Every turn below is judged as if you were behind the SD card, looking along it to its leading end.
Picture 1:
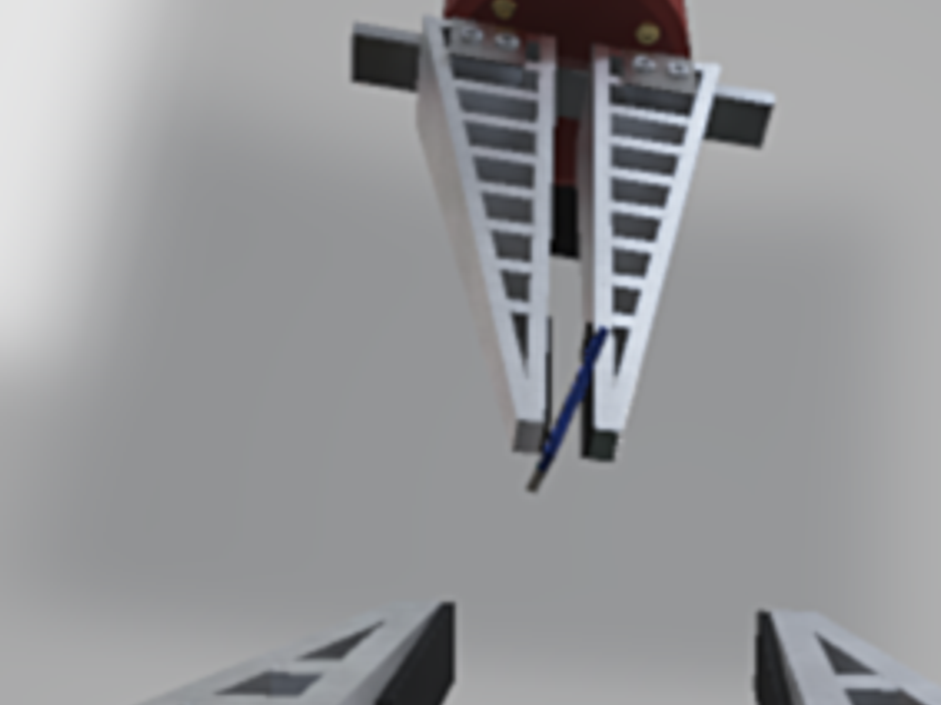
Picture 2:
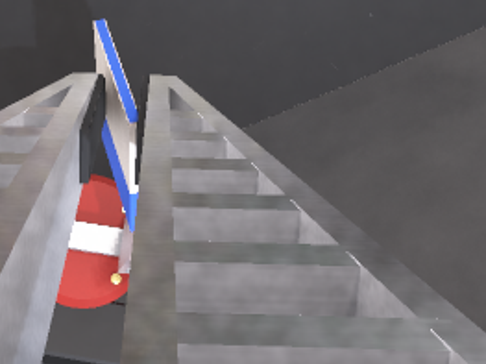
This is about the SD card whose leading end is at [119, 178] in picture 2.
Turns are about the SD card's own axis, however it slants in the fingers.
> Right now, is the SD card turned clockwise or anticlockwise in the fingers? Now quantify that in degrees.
18.1° anticlockwise
